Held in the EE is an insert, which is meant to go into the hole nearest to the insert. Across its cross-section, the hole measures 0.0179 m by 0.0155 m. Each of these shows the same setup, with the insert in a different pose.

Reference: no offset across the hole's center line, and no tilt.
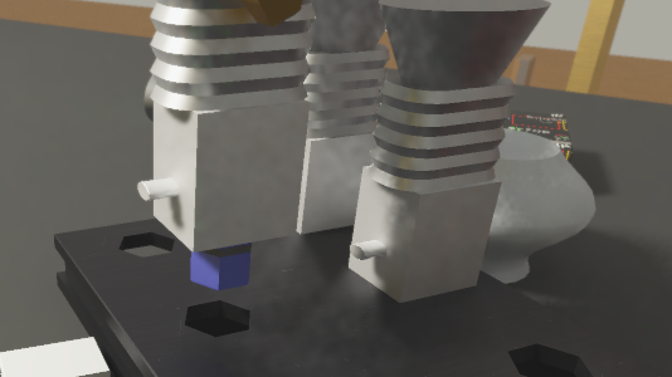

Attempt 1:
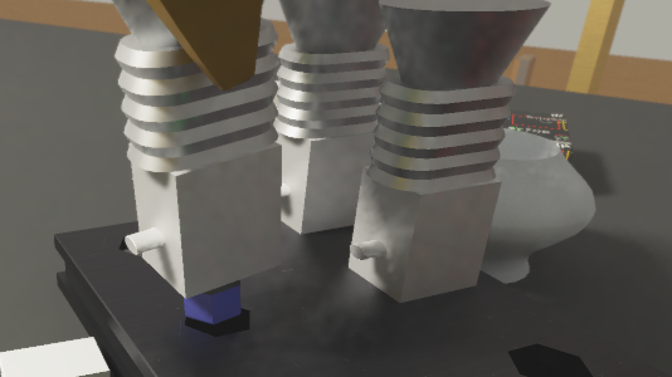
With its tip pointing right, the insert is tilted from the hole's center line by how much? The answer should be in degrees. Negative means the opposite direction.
5.1
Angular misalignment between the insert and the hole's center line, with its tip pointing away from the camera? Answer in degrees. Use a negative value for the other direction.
4.8
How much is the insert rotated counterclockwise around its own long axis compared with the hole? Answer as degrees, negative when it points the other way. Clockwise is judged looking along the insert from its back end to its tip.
3.8
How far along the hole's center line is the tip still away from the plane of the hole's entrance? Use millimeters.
1.5 mm

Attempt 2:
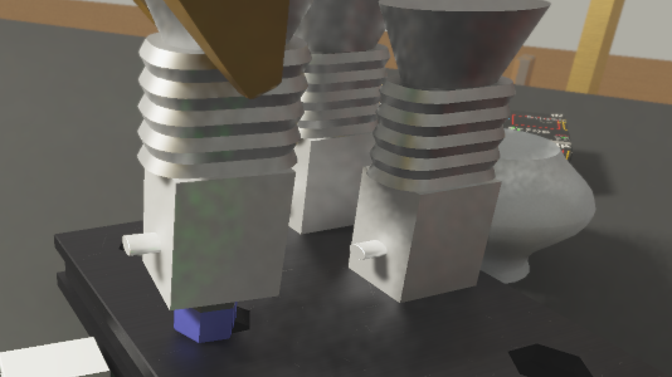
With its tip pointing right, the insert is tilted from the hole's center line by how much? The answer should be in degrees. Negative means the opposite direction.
-1.7
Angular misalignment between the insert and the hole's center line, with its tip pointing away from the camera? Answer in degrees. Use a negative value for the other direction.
3.2
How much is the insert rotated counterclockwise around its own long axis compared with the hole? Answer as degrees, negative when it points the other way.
-6.5
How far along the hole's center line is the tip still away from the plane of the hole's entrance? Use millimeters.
0.6 mm

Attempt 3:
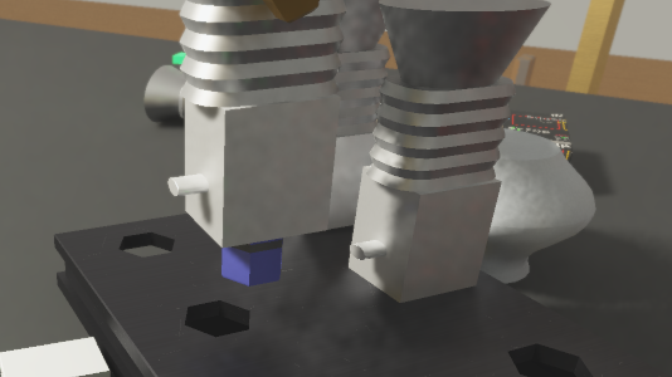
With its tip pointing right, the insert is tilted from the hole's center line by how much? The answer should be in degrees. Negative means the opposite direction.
1.7
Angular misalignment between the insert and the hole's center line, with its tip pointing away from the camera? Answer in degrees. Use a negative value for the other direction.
0.6
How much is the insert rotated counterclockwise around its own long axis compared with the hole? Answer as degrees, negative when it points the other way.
-4.0
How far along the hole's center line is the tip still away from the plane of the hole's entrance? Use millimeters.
12.3 mm

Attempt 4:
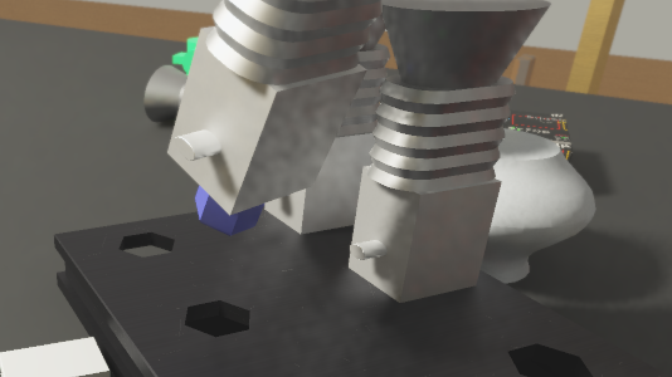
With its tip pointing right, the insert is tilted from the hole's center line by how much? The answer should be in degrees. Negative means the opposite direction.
-13.5
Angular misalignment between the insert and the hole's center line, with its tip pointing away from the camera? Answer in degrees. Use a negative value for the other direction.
17.0
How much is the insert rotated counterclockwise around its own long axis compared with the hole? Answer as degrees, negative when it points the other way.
15.6
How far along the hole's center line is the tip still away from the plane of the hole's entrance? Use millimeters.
25.0 mm

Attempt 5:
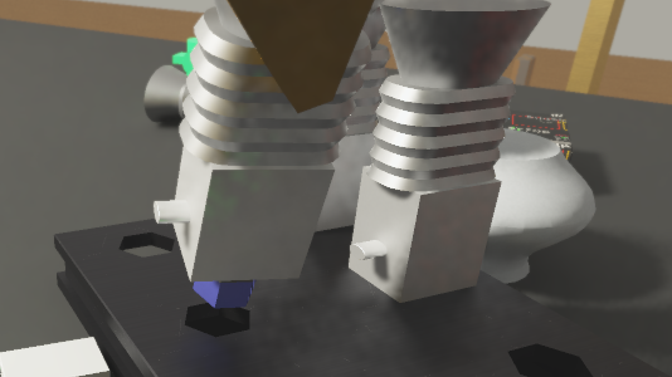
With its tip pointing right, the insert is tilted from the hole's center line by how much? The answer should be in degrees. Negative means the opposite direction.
-7.6
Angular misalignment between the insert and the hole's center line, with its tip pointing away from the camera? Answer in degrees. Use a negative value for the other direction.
14.1
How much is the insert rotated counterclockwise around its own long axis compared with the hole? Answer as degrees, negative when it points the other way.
-12.1
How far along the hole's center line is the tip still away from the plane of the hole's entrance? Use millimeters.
6.1 mm

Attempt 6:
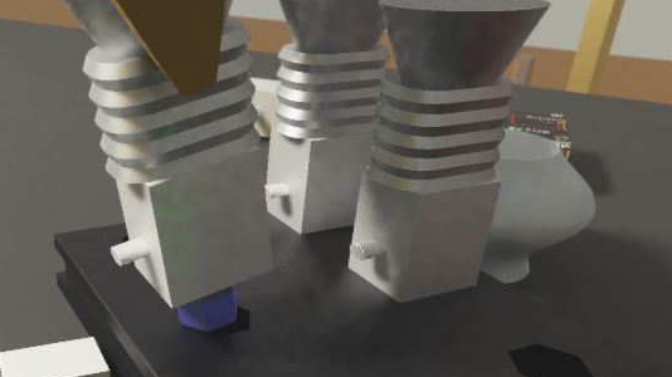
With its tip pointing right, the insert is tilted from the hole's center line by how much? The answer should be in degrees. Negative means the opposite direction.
9.6
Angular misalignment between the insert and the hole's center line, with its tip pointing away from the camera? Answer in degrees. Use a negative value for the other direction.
5.6
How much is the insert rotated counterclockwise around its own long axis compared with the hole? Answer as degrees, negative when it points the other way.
0.2
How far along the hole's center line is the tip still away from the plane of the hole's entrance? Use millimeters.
1.6 mm

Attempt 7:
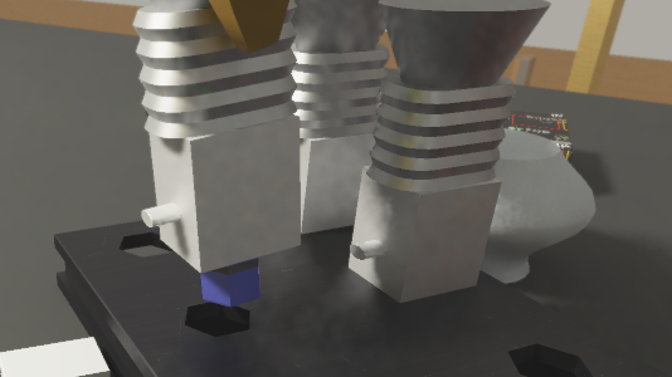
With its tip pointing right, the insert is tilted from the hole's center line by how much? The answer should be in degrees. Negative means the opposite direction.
6.1
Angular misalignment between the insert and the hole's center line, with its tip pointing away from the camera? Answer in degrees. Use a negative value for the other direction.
-0.2
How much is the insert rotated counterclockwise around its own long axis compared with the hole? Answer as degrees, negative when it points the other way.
0.4
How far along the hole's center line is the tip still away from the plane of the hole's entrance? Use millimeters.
6.5 mm
